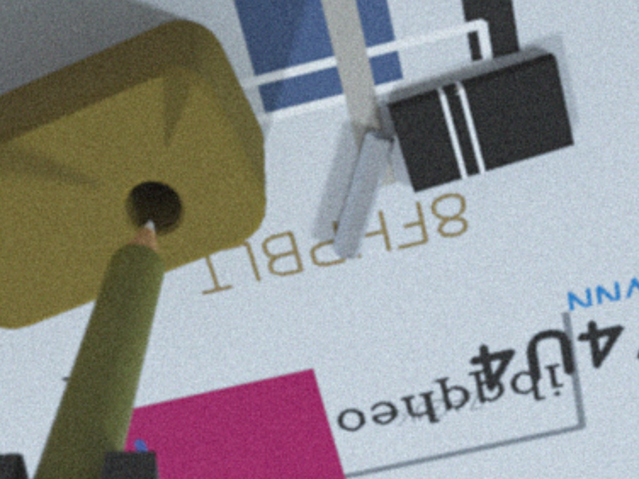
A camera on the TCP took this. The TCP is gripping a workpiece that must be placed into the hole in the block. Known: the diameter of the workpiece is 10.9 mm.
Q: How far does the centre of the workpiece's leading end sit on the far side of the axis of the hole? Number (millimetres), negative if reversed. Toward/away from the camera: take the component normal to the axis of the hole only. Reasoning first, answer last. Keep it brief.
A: Leading end at (150, 223), hole at (152, 208)
Gap along the axis ≈ 10.3 mm
Pushed straight in, it lands at (155, 201)
Its miss has a component of 7.0 px to the near side
Scale that way ≈ 3.97 px/mm
Offset = 7.0 / 3.97 = 1.8 mm
Answer: -1.8
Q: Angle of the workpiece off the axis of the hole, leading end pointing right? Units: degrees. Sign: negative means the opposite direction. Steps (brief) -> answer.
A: Leading end at (150, 223)
50 mm back along its center line: (105, 376)
If it were straight, that would be at (115, 376)
The difference has a component of 9.5 px left
At about 6.4 px/mm, that's 9.5 / 6.4 = 1.5 mm
Its tail end leans asin(1.5 / 50) = 2° that way, so its leading end points right
Answer: 2
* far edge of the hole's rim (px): (147, 232)
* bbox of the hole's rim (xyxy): [124, 182, 181, 233]
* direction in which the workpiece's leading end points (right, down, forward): [0.02, -0.38, 0.92]
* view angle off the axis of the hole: 28°
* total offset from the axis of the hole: 1.8 mm
